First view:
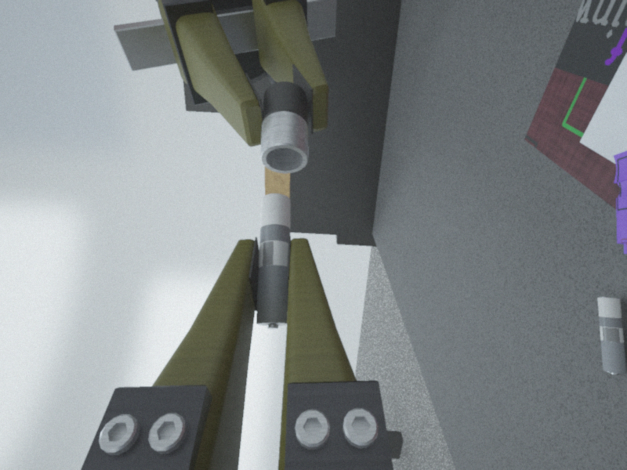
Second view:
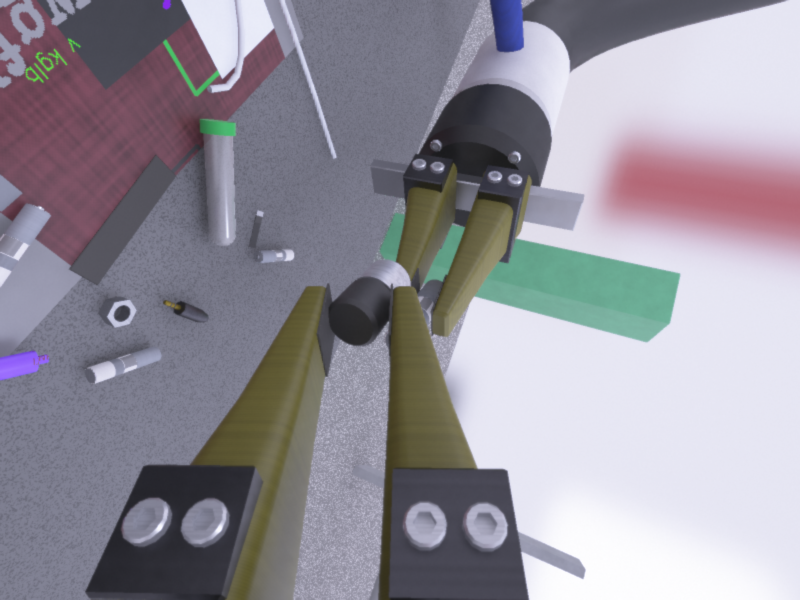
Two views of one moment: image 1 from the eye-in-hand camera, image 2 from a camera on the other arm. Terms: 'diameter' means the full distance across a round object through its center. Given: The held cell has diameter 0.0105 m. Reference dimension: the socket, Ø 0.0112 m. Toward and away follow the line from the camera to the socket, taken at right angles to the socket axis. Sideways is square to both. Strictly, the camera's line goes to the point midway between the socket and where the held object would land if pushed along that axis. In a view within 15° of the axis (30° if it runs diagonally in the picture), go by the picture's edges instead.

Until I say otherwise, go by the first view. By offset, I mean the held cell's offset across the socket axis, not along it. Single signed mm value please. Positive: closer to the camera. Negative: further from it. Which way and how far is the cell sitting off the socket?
-22.5
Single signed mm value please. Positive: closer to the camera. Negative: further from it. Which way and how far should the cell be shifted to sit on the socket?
22.5
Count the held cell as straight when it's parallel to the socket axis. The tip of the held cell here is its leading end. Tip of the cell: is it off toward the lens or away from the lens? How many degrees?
Toward the lens, 4°
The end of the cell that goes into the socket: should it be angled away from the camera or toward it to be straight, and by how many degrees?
Away from the camera, 4°
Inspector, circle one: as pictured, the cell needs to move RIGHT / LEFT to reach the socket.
Right
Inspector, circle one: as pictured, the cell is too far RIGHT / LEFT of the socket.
Left
